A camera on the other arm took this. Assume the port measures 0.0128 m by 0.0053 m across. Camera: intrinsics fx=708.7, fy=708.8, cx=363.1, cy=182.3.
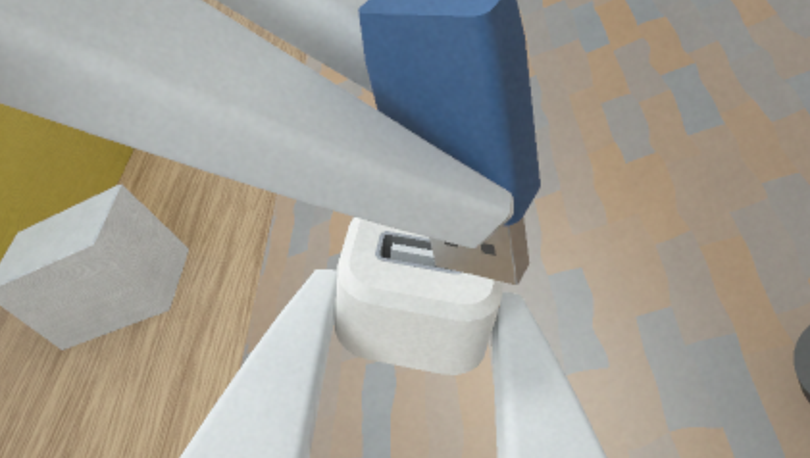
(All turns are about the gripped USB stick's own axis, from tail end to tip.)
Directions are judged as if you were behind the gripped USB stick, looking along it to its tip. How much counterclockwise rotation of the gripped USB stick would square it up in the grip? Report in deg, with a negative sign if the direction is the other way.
20.4
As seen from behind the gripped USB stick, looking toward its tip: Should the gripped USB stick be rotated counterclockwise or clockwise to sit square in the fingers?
counterclockwise
